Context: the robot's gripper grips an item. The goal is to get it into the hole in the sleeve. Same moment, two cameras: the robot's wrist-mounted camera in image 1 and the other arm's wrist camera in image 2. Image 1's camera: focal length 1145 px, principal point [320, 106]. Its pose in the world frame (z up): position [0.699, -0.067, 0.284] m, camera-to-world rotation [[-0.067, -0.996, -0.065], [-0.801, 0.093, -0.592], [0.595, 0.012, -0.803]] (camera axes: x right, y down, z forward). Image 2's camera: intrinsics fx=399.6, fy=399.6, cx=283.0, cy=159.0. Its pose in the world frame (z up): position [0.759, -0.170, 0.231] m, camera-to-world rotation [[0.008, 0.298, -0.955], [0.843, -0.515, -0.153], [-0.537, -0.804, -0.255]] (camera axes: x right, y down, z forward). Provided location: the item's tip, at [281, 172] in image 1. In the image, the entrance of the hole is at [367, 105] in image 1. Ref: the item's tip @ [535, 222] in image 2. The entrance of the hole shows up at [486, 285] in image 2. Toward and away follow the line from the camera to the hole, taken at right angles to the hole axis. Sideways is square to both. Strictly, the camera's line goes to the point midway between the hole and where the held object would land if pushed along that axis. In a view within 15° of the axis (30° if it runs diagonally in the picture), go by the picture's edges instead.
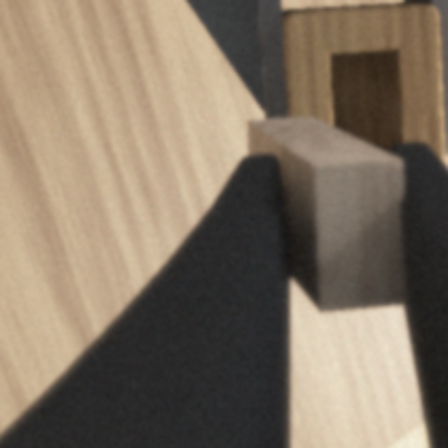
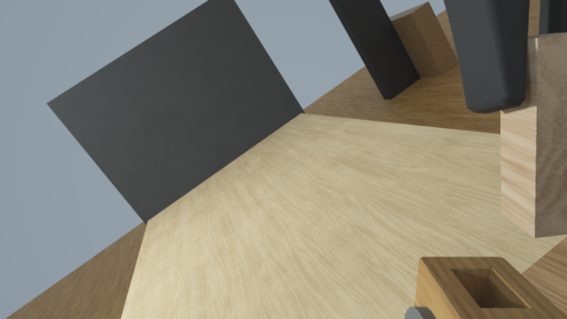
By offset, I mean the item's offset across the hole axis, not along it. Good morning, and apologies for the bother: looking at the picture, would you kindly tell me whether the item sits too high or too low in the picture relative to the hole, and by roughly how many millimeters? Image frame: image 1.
Too low, by 7 mm
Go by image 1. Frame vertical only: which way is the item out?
Toward the bottom
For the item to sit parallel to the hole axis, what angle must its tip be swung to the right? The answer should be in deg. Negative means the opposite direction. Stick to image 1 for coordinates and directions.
8
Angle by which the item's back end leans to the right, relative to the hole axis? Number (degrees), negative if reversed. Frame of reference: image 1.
8
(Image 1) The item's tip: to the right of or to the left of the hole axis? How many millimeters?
Left, 12 mm
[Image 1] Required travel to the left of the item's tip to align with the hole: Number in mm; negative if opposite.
-12
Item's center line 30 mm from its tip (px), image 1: [339, 218]
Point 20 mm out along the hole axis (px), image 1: [387, 123]
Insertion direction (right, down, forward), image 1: [-0.07, -0.10, 0.99]
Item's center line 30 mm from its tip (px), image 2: [538, 81]
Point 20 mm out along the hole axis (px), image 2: [499, 194]
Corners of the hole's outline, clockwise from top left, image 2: [450, 267], [491, 267], [529, 307], [480, 307]
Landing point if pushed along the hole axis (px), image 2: [527, 270]
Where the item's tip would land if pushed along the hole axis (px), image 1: [277, 158]
